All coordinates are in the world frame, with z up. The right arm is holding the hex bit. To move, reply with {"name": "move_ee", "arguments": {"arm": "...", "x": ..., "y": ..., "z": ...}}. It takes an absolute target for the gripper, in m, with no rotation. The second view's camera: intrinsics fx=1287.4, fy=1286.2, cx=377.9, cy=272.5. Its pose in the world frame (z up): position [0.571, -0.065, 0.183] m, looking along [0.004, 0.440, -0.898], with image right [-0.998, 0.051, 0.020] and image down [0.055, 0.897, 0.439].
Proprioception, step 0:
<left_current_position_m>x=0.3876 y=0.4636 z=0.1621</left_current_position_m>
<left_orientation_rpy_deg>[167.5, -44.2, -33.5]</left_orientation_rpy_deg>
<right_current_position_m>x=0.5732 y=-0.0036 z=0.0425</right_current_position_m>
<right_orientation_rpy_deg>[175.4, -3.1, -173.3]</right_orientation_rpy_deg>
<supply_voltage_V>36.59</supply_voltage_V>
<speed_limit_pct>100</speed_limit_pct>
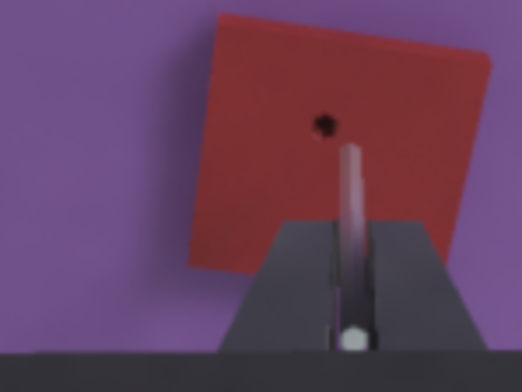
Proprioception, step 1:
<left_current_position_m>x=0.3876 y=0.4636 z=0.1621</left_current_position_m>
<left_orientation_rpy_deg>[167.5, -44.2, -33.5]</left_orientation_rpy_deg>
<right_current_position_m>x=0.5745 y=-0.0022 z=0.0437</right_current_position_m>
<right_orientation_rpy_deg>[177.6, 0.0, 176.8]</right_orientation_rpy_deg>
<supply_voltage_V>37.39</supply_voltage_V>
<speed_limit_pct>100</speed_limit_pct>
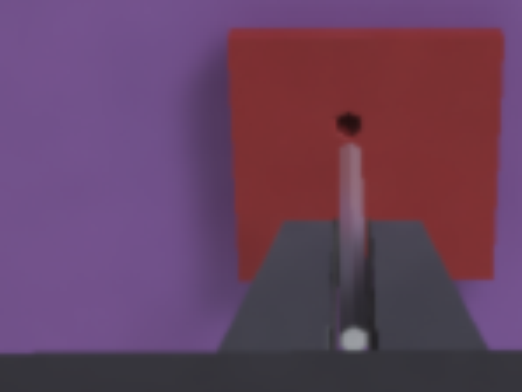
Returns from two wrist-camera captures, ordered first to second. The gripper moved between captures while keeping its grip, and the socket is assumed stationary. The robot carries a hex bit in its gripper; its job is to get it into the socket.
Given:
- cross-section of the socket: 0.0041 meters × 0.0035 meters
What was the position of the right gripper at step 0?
x=0.5732 y=-0.0036 z=0.0425
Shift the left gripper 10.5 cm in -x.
{"name": "move_ee", "arguments": {"arm": "left", "x": 0.2826, "y": 0.4636, "z": 0.1621}}
